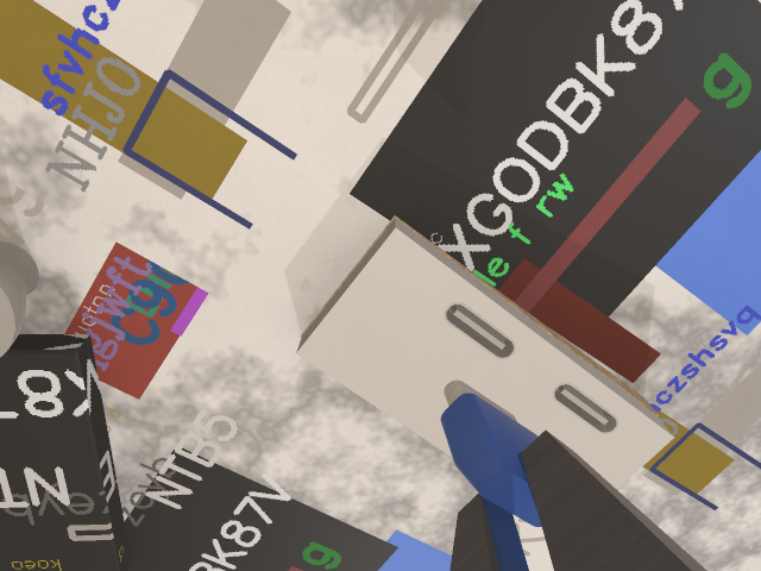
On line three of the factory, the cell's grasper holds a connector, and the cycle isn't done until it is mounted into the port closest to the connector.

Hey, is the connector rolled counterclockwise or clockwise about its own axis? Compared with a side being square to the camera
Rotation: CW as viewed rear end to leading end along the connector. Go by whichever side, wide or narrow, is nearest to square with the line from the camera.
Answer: Counterclockwise
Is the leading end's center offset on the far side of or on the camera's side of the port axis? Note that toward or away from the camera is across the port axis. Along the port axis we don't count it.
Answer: Far side
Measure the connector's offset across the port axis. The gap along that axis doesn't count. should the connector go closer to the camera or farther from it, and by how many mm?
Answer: closer to the camera, 6 mm
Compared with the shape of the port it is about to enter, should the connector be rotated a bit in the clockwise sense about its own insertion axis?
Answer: No
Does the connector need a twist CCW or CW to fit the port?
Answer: It needs a 2° twist CCW.
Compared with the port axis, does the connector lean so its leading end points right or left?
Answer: Left
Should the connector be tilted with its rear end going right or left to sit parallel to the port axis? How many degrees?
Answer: 5 degrees left
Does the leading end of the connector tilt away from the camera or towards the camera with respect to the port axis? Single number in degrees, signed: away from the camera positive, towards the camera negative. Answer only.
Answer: -7
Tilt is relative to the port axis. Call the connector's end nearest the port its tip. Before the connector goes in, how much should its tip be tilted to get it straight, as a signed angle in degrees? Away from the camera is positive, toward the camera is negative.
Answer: +7°
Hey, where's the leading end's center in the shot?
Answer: (480, 405)
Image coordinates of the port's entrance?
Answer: (480, 331)
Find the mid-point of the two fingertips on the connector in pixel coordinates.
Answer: (513, 479)
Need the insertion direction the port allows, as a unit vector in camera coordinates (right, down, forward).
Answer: [0.00, -0.33, 0.94]
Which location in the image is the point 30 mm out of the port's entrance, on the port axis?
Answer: (506, 399)
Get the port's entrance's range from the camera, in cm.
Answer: 13.3 cm
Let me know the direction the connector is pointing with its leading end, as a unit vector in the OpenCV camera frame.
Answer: [-0.12, -0.41, 0.90]
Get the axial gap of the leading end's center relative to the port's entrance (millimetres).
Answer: 20
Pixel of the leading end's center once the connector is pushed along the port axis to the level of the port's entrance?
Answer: (467, 360)
